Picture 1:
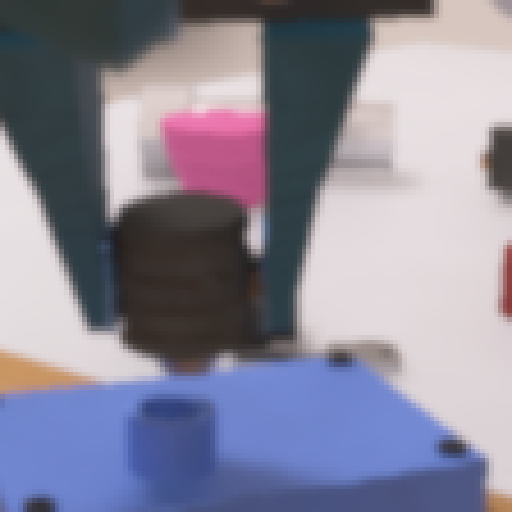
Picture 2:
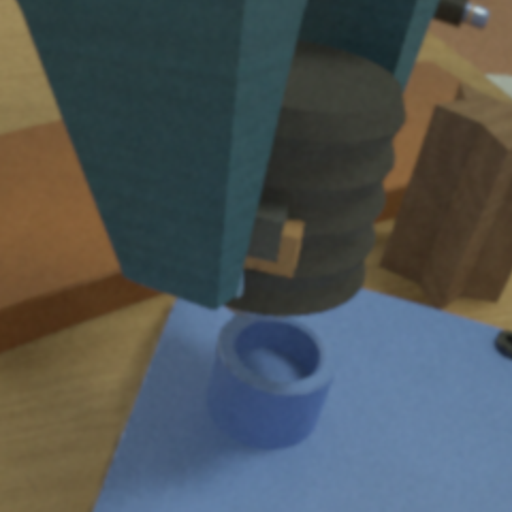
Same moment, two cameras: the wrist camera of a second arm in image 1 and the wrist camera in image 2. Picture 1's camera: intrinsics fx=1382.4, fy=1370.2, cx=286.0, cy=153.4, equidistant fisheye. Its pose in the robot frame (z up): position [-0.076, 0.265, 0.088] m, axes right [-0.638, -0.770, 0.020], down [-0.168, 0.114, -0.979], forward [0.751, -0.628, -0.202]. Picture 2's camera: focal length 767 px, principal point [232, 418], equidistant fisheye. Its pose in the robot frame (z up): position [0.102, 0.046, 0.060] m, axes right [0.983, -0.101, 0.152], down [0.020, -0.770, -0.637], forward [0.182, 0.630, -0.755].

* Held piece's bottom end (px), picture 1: [188, 364]
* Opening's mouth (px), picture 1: [170, 406]
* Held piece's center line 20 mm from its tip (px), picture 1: [183, 267]
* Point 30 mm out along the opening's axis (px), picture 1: [170, 260]
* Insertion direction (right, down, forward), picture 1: [-0.02, 0.98, 0.20]
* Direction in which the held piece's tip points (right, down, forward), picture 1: [0.02, 0.96, 0.28]
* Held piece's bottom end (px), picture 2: [259, 294]
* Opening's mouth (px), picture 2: [279, 347]
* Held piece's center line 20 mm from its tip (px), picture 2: [281, 158]
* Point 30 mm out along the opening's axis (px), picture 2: [328, 168]
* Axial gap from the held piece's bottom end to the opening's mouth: 10.2 mm
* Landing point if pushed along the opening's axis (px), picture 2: [246, 349]
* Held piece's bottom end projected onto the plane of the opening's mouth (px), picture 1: [188, 413]
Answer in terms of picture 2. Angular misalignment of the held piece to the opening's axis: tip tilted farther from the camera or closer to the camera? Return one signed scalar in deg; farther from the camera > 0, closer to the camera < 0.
-3.7
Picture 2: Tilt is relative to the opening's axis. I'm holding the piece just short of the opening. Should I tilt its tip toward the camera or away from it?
Away from the camera.
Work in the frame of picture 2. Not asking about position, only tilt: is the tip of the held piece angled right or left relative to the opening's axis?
Right
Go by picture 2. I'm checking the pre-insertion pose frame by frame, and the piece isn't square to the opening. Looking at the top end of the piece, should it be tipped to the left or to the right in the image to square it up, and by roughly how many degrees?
To the right, about 3.2°
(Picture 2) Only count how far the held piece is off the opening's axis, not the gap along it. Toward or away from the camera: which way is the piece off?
Toward the camera
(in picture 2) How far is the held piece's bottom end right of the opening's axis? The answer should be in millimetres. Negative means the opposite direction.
-4.4
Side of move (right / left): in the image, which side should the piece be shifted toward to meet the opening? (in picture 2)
Right
